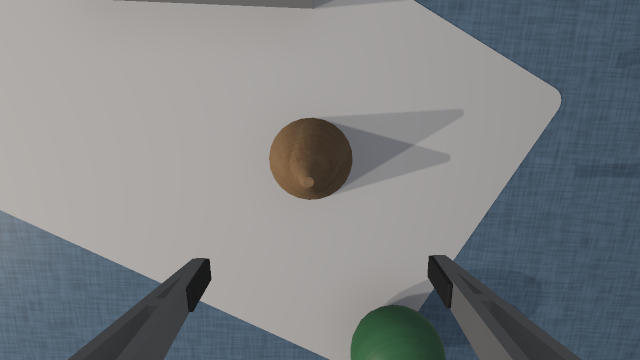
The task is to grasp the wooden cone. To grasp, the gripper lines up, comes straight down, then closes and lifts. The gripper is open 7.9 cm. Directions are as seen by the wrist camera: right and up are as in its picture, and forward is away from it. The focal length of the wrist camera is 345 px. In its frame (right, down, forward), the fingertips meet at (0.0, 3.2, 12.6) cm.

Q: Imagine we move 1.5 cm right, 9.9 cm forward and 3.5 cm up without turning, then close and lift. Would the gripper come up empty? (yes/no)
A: no

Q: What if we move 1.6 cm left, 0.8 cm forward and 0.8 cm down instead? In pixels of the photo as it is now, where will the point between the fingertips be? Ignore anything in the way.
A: (276, 281)

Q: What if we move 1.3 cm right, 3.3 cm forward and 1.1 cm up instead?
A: (348, 224)

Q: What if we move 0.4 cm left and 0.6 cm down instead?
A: (308, 284)

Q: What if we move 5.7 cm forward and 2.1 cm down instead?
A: (319, 279)

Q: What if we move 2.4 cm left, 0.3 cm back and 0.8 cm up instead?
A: (251, 247)

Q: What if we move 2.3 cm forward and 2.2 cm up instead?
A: (319, 203)
